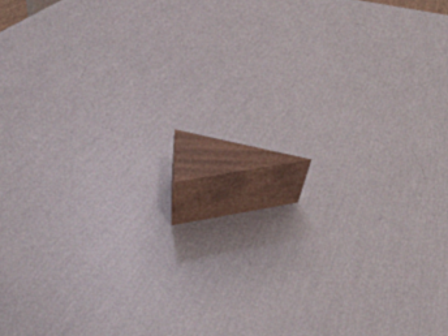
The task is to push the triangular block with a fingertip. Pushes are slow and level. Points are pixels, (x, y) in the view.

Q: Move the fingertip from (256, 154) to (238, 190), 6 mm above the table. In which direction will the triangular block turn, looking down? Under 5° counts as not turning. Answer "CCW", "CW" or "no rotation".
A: CW
